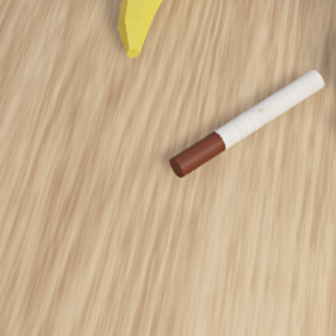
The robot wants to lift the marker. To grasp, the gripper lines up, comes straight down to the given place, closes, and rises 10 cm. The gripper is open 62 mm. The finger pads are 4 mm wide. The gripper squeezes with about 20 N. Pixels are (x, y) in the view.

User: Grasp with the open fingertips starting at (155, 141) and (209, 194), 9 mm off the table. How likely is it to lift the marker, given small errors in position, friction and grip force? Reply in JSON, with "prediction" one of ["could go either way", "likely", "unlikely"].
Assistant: {"prediction": "could go either way"}
